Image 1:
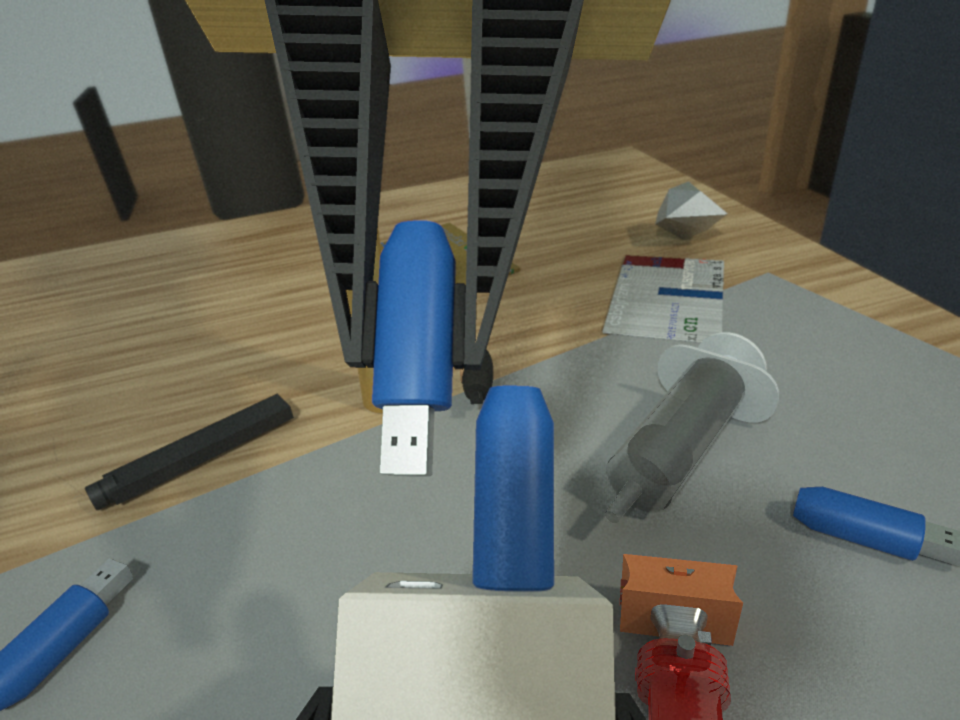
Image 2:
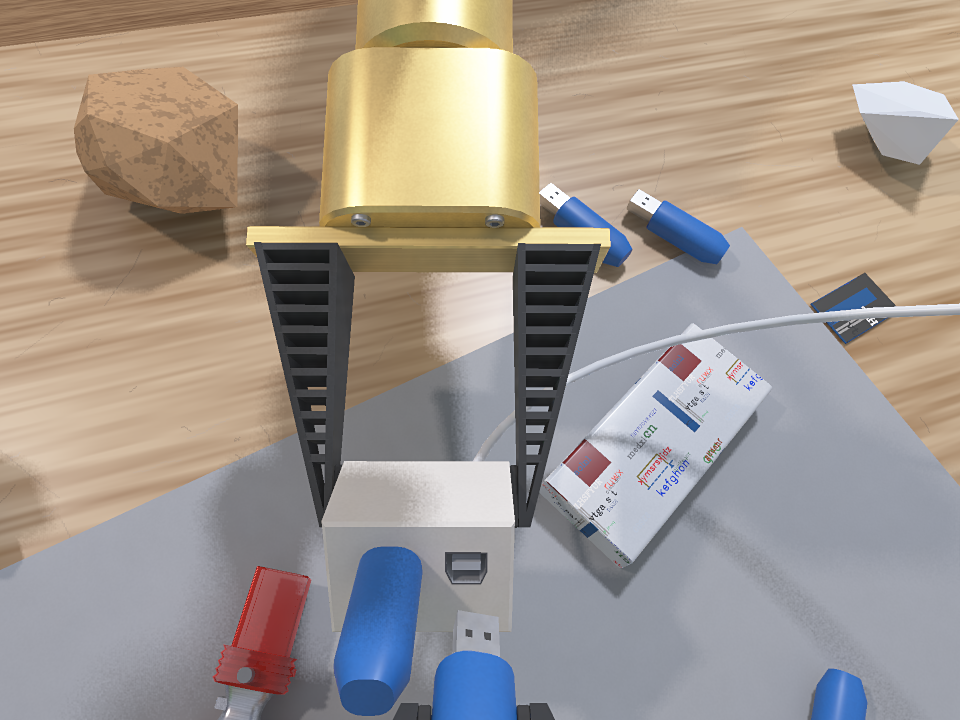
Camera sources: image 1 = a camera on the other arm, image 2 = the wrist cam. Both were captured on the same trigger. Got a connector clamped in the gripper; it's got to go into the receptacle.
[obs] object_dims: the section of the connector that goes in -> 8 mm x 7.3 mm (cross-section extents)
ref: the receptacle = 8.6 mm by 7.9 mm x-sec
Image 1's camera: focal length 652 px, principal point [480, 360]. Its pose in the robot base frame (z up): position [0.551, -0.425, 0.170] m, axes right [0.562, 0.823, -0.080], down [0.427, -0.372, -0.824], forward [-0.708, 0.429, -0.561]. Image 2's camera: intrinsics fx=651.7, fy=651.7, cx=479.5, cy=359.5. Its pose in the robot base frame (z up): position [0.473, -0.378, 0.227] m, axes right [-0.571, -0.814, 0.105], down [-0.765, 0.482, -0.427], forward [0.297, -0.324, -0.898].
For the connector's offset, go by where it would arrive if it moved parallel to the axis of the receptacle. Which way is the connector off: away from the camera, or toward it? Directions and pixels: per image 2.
toward
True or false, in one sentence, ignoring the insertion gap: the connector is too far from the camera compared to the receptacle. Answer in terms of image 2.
False, it is not too far from the camera.
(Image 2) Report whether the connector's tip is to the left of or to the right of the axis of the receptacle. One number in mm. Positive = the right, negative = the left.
+1.8
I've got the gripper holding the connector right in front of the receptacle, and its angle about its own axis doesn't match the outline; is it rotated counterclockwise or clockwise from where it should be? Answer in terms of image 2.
It's rotated 12° clockwise from where it should be.
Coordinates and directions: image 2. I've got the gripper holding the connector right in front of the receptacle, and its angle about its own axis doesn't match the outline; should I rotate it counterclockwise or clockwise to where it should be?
Rotate it 12° counterclockwise.
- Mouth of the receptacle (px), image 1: [415, 584]
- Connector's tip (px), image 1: [409, 475]
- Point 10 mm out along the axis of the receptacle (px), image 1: [417, 524]
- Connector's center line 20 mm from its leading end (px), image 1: [413, 363]
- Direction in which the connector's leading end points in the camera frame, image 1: [-0.02, 0.98, -0.21]
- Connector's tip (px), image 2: [474, 627]
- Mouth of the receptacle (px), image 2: [466, 568]
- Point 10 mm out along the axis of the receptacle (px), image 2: [465, 600]
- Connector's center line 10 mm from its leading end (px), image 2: [474, 668]
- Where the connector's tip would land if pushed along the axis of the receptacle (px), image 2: [474, 566]
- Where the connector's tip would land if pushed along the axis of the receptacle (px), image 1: [404, 585]
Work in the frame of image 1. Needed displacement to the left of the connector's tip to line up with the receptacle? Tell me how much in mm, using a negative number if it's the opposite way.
-1.9
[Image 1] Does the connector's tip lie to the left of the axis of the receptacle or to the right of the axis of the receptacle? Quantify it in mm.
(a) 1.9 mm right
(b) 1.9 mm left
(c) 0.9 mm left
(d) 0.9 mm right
b
